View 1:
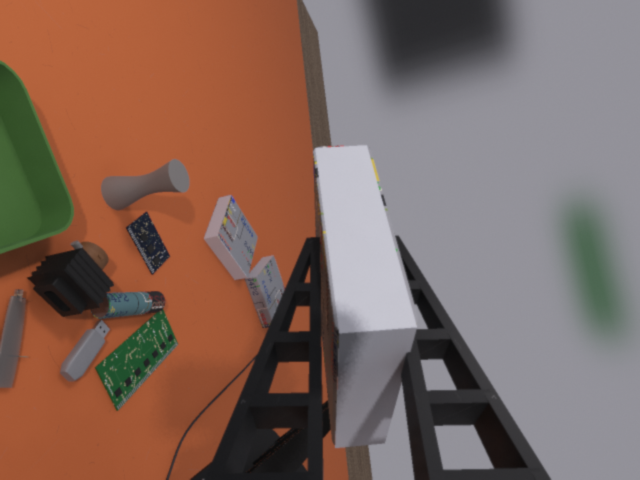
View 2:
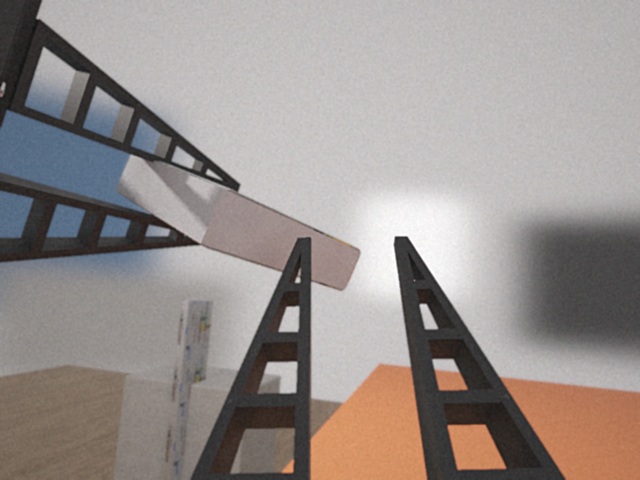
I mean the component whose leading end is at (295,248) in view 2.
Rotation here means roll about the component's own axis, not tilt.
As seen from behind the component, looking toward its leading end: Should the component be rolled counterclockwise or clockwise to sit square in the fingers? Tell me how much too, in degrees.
Clockwise, 4°

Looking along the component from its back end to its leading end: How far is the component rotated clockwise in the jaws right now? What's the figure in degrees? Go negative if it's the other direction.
-4

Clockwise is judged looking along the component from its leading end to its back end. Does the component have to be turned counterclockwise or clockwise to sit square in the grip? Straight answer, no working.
Counterclockwise
